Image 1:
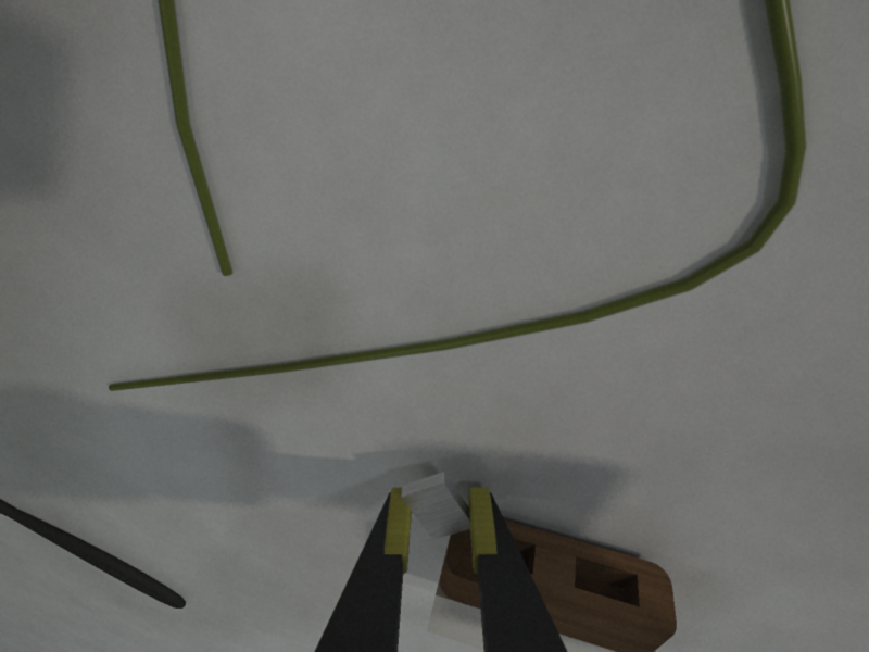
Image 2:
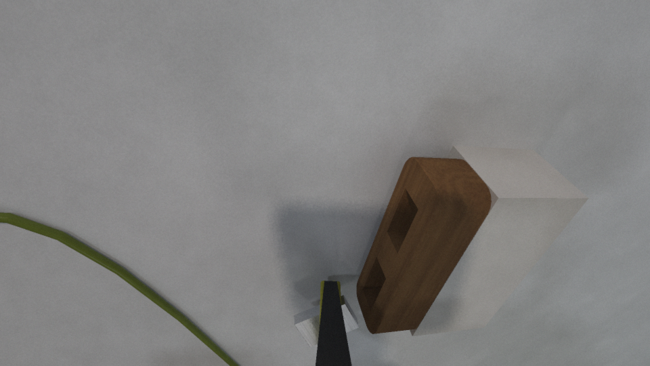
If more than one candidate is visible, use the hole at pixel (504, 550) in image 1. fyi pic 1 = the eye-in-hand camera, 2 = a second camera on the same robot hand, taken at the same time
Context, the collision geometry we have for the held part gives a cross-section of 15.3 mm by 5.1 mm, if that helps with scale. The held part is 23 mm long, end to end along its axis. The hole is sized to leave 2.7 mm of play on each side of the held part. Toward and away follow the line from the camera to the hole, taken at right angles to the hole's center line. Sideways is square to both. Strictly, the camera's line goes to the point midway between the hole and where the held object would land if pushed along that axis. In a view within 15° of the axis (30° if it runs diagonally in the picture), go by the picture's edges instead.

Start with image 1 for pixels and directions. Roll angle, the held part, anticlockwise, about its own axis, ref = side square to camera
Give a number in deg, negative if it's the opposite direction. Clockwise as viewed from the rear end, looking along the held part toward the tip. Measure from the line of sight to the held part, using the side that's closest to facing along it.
-29.9
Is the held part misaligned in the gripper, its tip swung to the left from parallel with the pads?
No
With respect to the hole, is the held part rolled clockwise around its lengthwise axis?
No
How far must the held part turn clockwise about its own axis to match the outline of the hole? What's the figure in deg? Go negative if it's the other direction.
14.4
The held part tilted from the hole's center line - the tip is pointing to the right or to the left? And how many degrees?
Right, 33.7 deg
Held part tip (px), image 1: (454, 527)
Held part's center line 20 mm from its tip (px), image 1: (427, 490)
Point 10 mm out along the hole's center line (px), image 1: (509, 536)
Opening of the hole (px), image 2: (373, 284)
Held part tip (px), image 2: (351, 311)
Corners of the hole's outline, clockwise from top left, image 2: (376, 256), (385, 278), (370, 311), (362, 289)
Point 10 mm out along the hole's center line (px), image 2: (349, 286)
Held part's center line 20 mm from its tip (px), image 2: (308, 328)
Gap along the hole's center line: 4.5 mm
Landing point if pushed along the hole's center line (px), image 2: (361, 310)
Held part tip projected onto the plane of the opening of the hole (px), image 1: (452, 533)
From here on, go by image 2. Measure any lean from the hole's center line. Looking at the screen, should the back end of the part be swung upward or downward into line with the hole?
upward
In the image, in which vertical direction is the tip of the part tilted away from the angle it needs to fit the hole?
Up
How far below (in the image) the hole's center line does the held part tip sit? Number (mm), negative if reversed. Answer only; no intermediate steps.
9.7
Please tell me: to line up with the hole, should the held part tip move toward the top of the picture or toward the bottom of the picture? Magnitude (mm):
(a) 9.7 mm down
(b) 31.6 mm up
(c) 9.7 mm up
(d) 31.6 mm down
c
